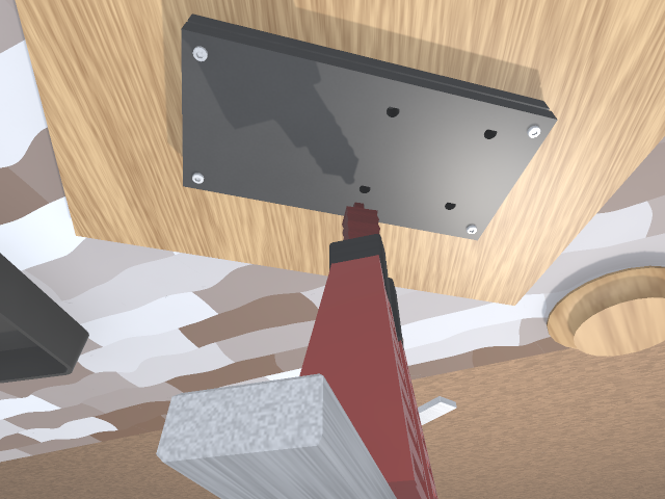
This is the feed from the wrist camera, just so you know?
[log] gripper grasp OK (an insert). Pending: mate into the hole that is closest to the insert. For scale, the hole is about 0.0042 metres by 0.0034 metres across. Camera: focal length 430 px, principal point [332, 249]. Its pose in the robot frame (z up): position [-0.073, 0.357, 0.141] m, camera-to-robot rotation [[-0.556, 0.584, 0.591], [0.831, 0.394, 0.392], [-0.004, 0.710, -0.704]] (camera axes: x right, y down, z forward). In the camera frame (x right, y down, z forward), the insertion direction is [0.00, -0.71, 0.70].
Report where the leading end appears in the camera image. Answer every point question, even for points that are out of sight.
[358, 205]
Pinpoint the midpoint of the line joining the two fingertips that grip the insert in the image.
[364, 269]
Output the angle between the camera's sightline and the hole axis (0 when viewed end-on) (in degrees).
37
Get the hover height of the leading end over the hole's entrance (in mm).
7.2
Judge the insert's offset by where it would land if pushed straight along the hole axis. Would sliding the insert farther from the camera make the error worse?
Yes
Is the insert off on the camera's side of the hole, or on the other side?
the other side
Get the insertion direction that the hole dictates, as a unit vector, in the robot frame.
[0.00, 0.00, -1.00]
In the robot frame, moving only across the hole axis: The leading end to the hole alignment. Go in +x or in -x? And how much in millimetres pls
2.9 mm -x
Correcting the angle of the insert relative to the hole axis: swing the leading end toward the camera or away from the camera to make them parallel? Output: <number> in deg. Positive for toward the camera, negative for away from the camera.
2
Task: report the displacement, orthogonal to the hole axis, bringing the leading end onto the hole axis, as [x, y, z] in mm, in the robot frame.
[-2.9, 1.1, 0.0]
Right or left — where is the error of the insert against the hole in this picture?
Left
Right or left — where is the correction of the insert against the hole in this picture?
Right
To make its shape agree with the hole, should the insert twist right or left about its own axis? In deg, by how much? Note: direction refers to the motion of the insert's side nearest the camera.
Can't tell exactly from this view: somewhere between 22° left and 8° right. A closer look or another angle would help.
